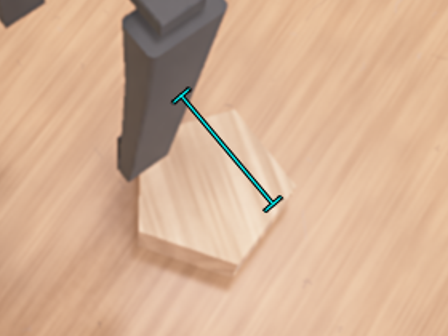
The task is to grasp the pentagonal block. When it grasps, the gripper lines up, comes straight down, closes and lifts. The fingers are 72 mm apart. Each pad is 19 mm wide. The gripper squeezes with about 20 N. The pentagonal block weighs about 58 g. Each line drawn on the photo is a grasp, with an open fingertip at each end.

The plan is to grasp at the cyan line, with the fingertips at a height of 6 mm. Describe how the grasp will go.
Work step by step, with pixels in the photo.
Open fingertips: (181, 95) and (272, 204)
Way in: a finger hits the pentagonal block at (293, 182).
Answer: A finger hits the pentagonal block on the way in.
